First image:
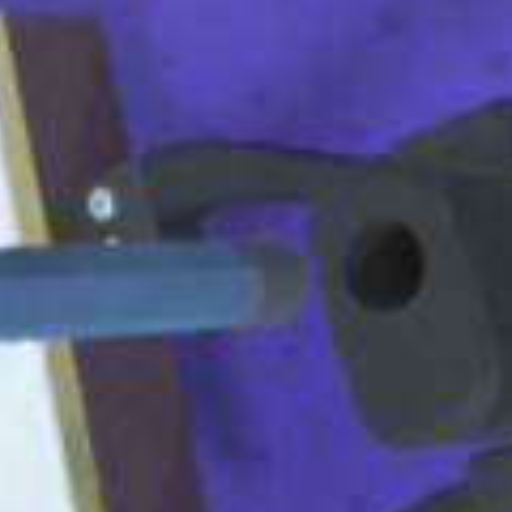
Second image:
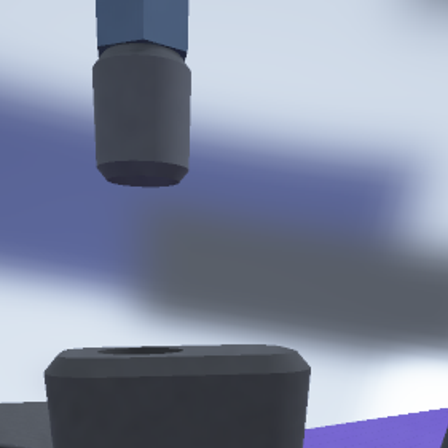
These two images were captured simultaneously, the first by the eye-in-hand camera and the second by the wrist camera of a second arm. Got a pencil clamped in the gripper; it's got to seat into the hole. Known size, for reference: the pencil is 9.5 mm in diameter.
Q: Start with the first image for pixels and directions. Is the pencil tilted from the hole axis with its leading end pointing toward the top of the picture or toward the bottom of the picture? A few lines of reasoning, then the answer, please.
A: Leading end at [278, 281]
30 mm back along its center line: [88, 290]
If it were straight, that would be at [93, 278]
The difference has a component of 12.4 px toward the bottom of the picture
At about 10.07 px/mm, that's 12.4 / 10.07 = 1.2 mm
Its back end leans asin(1.2 / 30) = 2° that way, so its leading end points toward the top of the picture
So: Up
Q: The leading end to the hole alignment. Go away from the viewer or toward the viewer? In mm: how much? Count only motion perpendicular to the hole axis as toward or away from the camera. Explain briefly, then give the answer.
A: The first image: leading end at [278, 281], hole at [383, 265]
The second image: leading end at [143, 181], hole at [140, 350]
Let g be the gap along the axis, d the offset away from the first image's camera, and s the offset downward in the first image
s ≈ 1.9 mm
In the first image it looks 11.0 mm out along the axis: 0.56 g + 0.83 d - 0.01 s = 11.0
In the second image it looks 16.0 mm out along the axis: 1.0 g - 0.07 d - 0.03 s = 16.0
Solving: g = 16.2 mm, d = 2.3 mm
So: Toward, 2.3 mm
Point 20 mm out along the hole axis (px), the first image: [274, 263]
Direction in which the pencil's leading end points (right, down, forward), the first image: [0.77, -0.04, 0.64]
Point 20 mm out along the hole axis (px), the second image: [131, 142]
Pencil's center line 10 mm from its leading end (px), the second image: [141, 48]
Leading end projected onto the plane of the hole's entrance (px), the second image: [148, 352]
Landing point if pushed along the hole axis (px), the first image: [365, 282]
